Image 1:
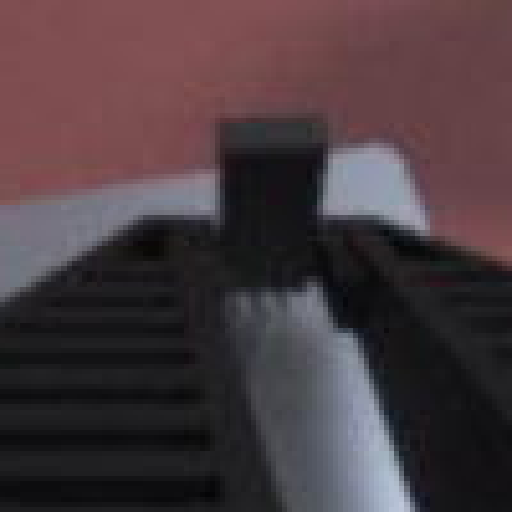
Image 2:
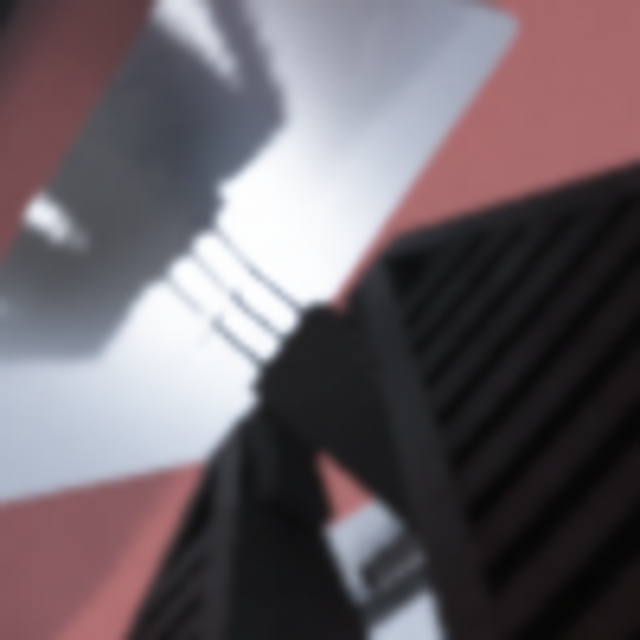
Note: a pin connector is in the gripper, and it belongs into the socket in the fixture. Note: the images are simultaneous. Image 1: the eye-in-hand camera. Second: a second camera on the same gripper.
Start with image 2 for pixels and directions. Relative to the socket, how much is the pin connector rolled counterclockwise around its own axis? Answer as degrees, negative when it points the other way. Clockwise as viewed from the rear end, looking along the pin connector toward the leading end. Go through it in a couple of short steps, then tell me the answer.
Across its leading end, its midline runs from (208, 326) to (253, 263)
Matched to the socket, that would run from (212, 326) to (249, 263)
So it's rolled about 11° clockwise
Final answer: -11
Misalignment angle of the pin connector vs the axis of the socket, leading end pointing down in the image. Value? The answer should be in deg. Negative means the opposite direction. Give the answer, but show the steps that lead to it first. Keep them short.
Leading end at (230, 295)
10 mm back along its center line: (324, 374)
If it were straight, that would be at (319, 382)
The difference has a component of 9.2 px up in the image
At about 13.52 px/mm, that's 9.2 / 13.52 = 0.7 mm
Its rear end leans asin(0.7 / 10) = 4° that way, so its leading end points down in the image
Final answer: 4
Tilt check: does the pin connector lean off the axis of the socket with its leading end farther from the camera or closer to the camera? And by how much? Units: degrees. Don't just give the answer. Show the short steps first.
Leading end at (230, 295)
10 mm back along its center line: (324, 374)
If it were straight, that would be at (319, 382)
The difference has a component of 1.1 px closer to the camera
At about 4.33 px/mm, that's 1.1 / 4.33 = 0.3 mm
Its rear end leans asin(0.3 / 10) = 2° that way, so its leading end points farther from the camera
Final answer: farther, 2°
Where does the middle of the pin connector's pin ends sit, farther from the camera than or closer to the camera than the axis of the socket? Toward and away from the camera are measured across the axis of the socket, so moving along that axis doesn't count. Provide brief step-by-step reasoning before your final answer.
Image 2: leading end at (230, 295), socket at (221, 314)
Image 1: leading end at (260, 308), socket at (278, 294)
Let g be the gap along the axis, d the offset away from image 2's camera, and s the offset downward in image 2
s ≈ -1.6 mm
In image 2 it looks -0.5 mm out along the axis: 0.92 g + 0.39 d = -0.5
In image 1 it looks -1.8 mm out along the axis: 0.51 g + 0.86 d + 0.05 s = -1.8
Solving: g = 0.4 mm, d = -2.2 mm
Final answer: closer
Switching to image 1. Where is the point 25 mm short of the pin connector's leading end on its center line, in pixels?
(271, 162)
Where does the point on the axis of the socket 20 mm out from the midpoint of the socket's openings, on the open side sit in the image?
(306, 179)
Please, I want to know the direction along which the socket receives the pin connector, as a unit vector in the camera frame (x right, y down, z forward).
[0.00, 0.54, 0.84]
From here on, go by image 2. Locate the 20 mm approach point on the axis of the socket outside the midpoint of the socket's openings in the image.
(398, 492)
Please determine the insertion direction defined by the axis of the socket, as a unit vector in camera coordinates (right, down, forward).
[-0.63, -0.66, 0.41]
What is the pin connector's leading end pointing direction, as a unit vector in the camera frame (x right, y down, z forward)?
[-0.67, -0.60, 0.44]
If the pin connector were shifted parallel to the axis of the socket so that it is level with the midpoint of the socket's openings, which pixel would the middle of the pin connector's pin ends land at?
(227, 292)
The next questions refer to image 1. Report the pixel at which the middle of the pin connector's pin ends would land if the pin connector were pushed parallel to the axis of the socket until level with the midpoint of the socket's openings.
(260, 310)
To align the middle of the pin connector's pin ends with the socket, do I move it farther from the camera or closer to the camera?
farther
